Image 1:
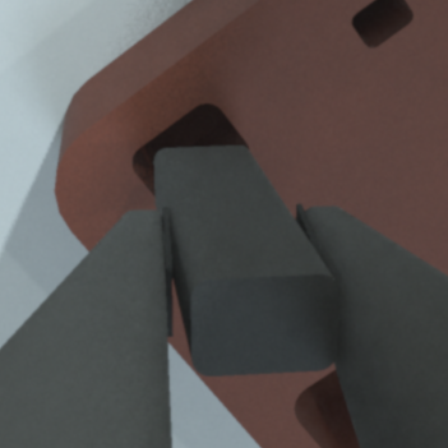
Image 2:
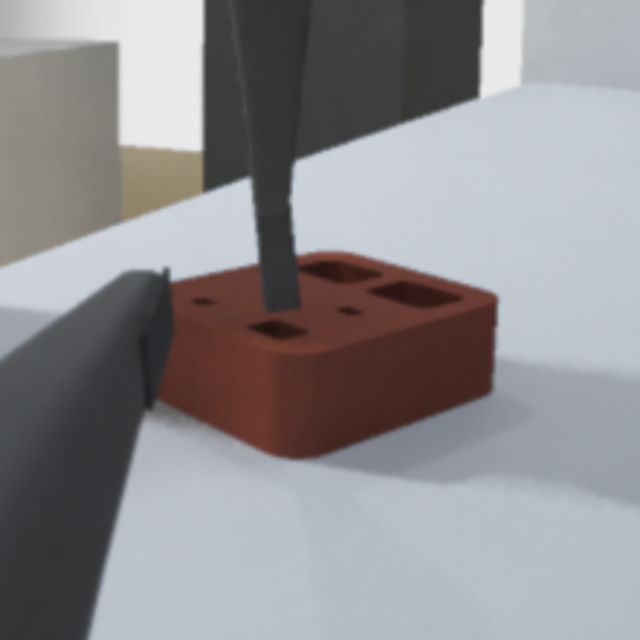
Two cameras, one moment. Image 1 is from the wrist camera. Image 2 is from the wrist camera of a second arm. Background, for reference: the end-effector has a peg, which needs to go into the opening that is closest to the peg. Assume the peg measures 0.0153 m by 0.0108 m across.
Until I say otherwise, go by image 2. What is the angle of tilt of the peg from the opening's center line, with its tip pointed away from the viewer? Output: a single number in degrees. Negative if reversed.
-1

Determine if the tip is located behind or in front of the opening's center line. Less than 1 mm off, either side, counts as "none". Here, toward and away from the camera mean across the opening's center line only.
Behind

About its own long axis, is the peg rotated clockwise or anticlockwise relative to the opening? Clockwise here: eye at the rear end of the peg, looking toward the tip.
Clockwise
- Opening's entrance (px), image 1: (190, 158)
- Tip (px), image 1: (203, 180)
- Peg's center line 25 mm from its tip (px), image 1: (223, 228)
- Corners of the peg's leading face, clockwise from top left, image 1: (153, 148), (251, 144), (251, 211), (155, 215)
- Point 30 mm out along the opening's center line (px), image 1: (205, 231)
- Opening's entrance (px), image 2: (278, 329)
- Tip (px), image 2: (281, 304)
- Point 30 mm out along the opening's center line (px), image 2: (278, 231)
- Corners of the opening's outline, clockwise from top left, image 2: (242, 326), (275, 318), (313, 332), (280, 341)
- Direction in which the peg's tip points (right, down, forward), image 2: [0.08, 0.97, 0.25]
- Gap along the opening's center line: 7.3 mm
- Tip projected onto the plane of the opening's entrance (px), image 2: (281, 328)
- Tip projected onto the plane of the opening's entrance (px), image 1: (199, 164)

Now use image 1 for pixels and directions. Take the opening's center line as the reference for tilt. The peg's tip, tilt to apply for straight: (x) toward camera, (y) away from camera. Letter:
x

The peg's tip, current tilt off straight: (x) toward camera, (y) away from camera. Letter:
y
